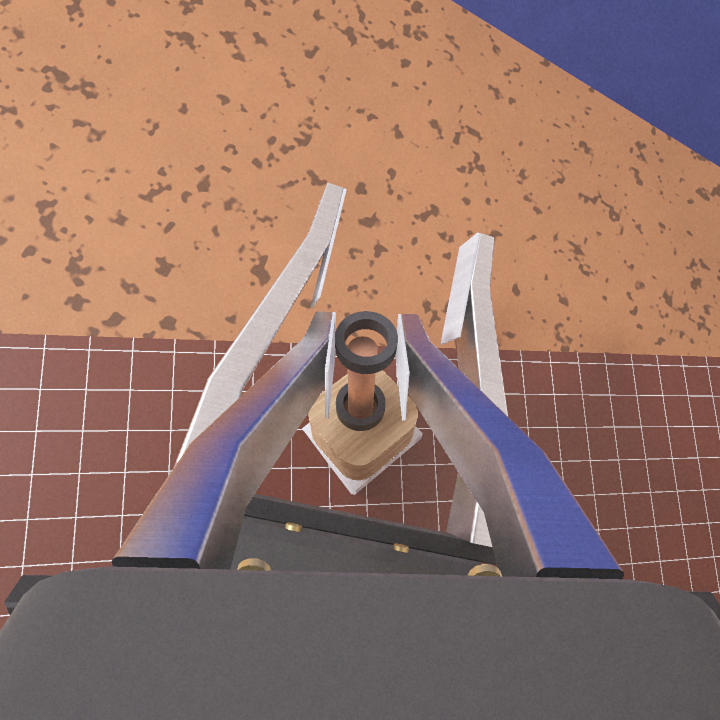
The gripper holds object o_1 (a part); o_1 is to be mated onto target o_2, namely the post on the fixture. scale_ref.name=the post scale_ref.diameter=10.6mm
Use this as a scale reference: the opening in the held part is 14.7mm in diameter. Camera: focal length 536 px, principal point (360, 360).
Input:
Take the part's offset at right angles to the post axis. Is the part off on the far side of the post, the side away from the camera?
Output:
No

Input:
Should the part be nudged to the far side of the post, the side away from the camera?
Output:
Yes

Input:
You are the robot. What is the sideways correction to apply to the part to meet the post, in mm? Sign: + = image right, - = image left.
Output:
-1.1 mm

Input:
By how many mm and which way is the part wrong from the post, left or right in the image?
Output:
1.1 mm right
